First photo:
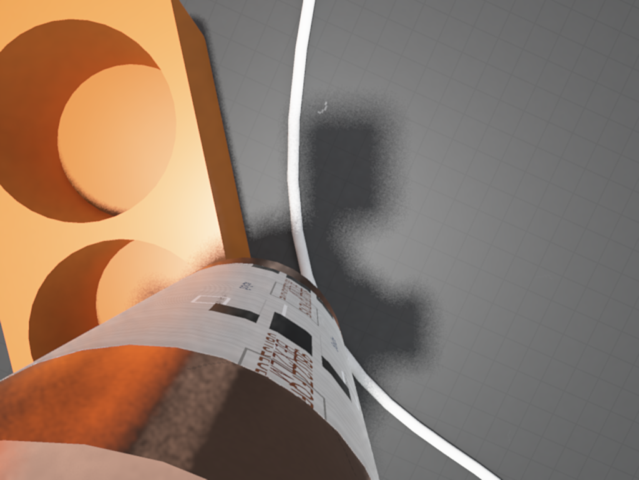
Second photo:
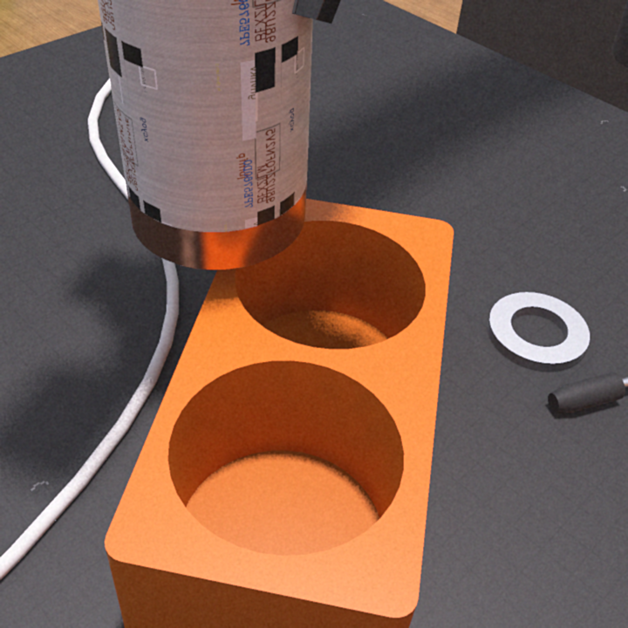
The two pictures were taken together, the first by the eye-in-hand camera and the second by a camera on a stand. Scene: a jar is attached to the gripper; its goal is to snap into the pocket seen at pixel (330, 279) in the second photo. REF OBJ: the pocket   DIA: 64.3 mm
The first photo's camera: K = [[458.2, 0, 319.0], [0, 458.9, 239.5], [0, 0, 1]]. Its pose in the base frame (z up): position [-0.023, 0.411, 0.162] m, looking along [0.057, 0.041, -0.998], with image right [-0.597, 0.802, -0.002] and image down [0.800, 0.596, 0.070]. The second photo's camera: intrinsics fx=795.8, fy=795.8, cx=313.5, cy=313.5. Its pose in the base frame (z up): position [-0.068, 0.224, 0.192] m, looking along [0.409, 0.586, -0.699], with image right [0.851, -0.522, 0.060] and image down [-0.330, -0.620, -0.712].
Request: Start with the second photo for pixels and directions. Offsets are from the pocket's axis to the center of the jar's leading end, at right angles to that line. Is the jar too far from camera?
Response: Yes
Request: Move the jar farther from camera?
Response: No
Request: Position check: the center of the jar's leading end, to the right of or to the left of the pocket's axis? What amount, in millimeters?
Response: 38 mm left
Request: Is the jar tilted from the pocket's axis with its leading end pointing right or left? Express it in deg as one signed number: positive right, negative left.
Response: 1
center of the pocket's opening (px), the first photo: (125, 336)
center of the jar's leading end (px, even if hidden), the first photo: (248, 351)
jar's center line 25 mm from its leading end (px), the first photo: (235, 381)
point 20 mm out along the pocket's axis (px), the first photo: (95, 355)
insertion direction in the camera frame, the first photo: [0.00, -0.07, 1.00]
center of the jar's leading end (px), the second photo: (219, 217)
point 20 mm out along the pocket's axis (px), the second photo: (335, 232)
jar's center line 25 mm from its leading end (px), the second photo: (215, 154)
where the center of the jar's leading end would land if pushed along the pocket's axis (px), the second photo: (220, 241)
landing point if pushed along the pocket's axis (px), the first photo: (252, 341)
